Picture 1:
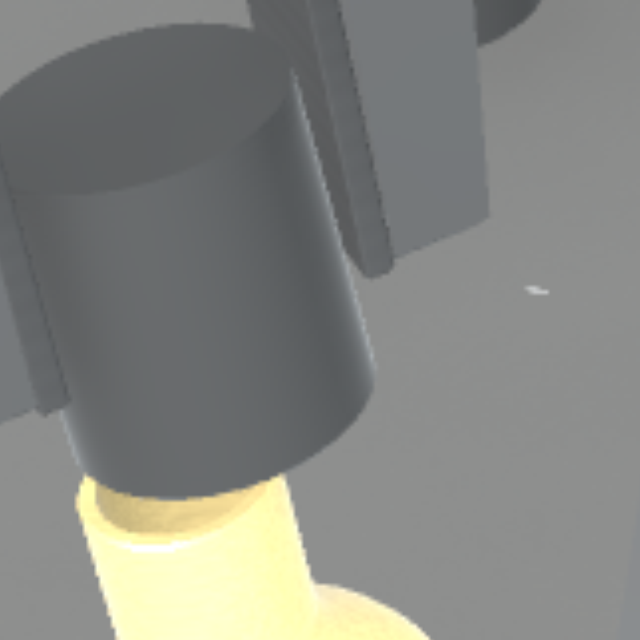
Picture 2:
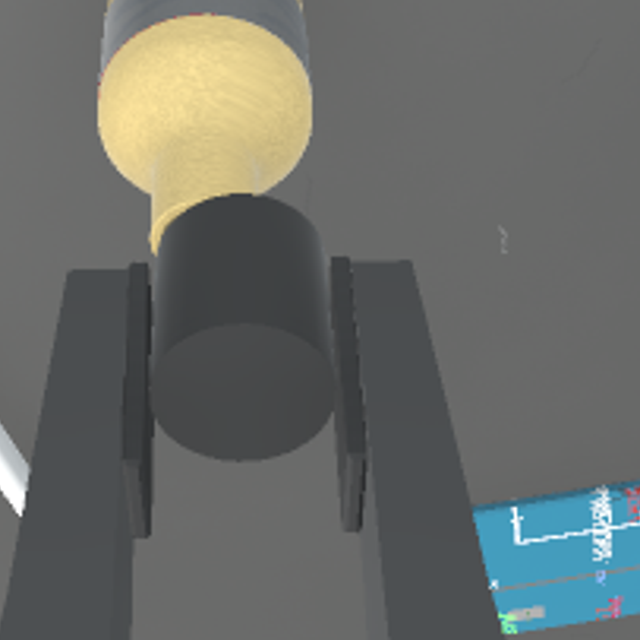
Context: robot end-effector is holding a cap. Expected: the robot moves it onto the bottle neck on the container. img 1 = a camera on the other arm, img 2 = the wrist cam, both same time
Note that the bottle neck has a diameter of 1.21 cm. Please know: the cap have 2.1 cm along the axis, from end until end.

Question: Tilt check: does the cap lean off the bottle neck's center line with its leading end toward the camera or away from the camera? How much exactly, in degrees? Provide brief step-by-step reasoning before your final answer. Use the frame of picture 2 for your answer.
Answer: If it were straight, the cap would be seen about 43° from end-on
It's seen about 38° from end-on
Its rear end leans 43 - 38 = 5° toward the camera, so its leading end points away from the camera
So: away, 5 deg
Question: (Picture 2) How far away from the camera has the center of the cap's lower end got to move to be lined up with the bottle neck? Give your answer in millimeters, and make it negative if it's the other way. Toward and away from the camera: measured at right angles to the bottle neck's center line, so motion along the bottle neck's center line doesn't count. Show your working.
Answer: Picture 2: leading end at (240, 261), bottle neck at (205, 242)
Picture 1: leading end at (225, 408), bottle neck at (177, 478)
Let g be the gap along the axis, d the offset away from picture 2's camera, and s the offset to the right in picture 2
s ≈ 3.9 mm
In picture 2 it looks 2.0 mm out along the axis: 0.68 g + 0.74 d - 0.01 s = 2.0
In picture 1 it looks 3.2 mm out along the axis: 0.78 g - 0.61 d + 0.11 s = 3.2
Solving: g = 3.3 mm, d = -0.3 mm
So: 0.3
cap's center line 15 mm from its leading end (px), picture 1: (160, 196)
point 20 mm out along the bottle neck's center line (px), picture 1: (102, 210)
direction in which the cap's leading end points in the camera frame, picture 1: [0.17, 0.86, 0.48]
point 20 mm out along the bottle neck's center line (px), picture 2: (205, 378)
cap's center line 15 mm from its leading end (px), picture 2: (242, 353)
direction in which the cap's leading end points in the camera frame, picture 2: [0.03, -0.63, 0.78]
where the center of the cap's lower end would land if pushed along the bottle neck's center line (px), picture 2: (240, 240)
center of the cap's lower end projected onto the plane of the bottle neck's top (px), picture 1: (236, 451)
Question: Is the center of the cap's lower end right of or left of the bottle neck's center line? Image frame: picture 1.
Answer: right
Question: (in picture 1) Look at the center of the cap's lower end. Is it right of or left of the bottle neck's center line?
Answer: right
